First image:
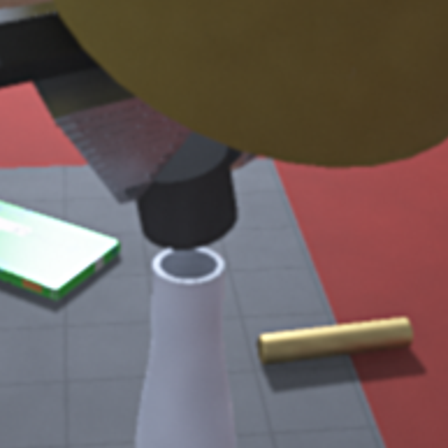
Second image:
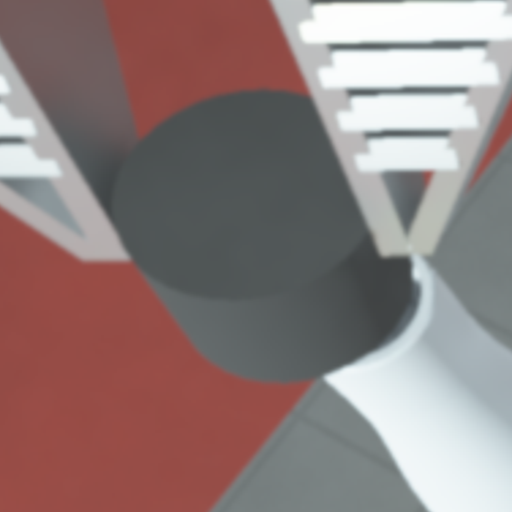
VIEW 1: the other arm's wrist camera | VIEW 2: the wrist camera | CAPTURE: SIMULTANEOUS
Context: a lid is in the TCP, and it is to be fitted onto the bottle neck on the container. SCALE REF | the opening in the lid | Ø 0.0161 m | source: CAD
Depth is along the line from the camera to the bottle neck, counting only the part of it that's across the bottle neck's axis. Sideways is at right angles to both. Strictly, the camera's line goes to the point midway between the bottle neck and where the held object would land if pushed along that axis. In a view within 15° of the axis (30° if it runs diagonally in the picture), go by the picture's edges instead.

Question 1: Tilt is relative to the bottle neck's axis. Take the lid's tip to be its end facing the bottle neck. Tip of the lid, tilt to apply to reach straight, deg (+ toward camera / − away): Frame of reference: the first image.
8°
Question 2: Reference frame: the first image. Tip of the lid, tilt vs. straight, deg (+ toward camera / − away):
-8°
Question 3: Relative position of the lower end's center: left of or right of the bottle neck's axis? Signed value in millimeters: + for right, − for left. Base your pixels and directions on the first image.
0
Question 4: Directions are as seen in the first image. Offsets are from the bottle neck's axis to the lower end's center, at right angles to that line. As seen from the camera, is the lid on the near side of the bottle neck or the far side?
far
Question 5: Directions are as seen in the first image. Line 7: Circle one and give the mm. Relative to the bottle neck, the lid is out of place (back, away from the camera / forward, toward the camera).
Back, away from the camera, 3 mm
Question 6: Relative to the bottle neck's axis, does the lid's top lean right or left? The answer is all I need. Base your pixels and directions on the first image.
Left
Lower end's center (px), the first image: (189, 220)
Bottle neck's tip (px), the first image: (188, 264)
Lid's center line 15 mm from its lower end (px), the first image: (178, 161)
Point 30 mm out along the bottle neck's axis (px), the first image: (190, 134)
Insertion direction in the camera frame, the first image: [-0.02, 0.93, 0.36]
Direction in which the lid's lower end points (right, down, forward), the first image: [0.14, 0.87, 0.48]
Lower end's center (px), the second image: (298, 284)
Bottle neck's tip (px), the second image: (360, 302)
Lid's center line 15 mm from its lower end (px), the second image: (257, 204)
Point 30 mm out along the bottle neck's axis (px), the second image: (209, 141)
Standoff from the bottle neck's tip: 9 mm
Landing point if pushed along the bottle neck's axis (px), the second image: (338, 323)
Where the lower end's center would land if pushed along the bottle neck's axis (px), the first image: (189, 256)
